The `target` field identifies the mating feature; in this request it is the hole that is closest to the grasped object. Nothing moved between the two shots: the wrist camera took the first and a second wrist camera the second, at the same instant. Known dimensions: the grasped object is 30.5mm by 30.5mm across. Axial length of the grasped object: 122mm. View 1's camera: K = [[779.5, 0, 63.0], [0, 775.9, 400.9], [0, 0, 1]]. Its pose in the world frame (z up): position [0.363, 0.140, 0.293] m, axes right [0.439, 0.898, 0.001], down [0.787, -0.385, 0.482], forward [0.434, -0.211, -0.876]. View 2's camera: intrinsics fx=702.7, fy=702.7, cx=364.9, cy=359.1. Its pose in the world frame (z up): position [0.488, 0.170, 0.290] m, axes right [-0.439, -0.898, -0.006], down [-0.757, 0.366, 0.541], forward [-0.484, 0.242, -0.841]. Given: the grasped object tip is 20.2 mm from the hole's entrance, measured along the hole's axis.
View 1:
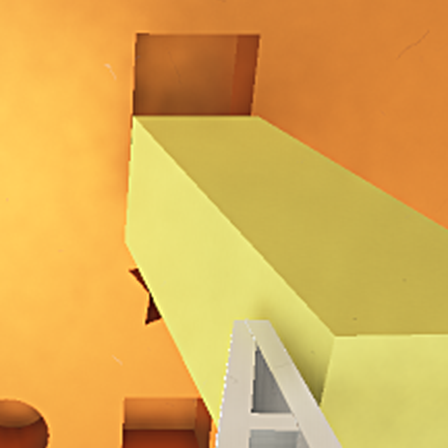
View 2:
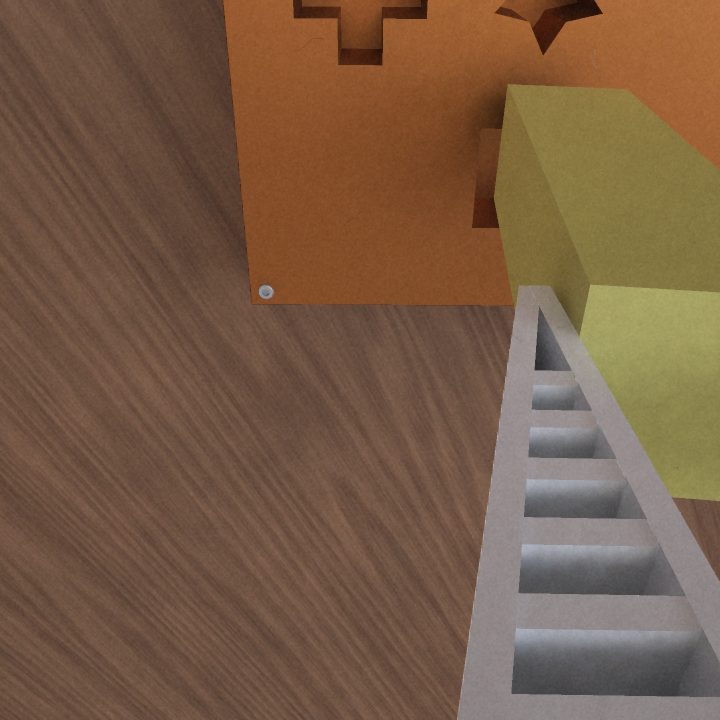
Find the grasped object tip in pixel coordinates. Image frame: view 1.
x=189, y=181
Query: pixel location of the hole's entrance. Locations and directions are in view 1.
x=192, y=99
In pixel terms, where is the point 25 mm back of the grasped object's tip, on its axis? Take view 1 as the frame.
x=216, y=210
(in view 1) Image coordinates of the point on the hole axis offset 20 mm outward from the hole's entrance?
x=205, y=111
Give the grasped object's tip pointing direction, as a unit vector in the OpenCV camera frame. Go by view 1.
[-0.09, -0.50, 0.86]
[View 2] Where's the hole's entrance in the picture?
x=526, y=180
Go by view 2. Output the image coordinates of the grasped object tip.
x=557, y=145
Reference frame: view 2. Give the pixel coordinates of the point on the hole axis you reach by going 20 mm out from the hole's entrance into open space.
x=540, y=203
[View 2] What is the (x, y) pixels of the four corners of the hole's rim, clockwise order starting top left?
x=480, y=128, x=586, y=129, x=569, y=228, x=471, y=227
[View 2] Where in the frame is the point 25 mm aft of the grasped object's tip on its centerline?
x=571, y=173
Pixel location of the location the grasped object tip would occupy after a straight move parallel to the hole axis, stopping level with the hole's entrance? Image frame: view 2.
x=541, y=126
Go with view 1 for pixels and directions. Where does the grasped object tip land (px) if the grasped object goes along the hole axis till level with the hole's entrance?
x=179, y=163
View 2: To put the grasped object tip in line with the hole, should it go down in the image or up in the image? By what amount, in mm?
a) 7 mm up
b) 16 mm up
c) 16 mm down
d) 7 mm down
c
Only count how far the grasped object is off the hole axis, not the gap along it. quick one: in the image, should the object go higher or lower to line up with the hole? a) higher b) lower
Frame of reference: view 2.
b
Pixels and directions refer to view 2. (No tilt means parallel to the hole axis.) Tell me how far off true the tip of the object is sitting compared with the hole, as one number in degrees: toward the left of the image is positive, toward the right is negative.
-5°
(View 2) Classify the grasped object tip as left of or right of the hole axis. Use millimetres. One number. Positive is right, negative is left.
2
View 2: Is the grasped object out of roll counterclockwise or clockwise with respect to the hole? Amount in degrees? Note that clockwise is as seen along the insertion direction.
1° clockwise
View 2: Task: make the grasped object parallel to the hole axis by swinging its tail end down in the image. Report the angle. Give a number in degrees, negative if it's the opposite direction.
1
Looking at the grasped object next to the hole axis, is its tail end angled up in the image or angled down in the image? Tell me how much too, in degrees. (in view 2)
1° up
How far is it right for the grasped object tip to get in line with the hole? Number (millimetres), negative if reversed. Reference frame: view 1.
2
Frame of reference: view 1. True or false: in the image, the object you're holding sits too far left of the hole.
True
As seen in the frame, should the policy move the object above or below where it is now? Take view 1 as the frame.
Above
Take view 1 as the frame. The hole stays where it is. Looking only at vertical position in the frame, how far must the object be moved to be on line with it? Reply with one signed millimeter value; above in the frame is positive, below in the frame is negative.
+16 mm
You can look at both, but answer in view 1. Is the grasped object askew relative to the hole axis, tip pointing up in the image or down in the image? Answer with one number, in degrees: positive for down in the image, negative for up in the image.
-1
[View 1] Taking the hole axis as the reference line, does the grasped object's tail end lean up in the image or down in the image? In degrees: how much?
1° down
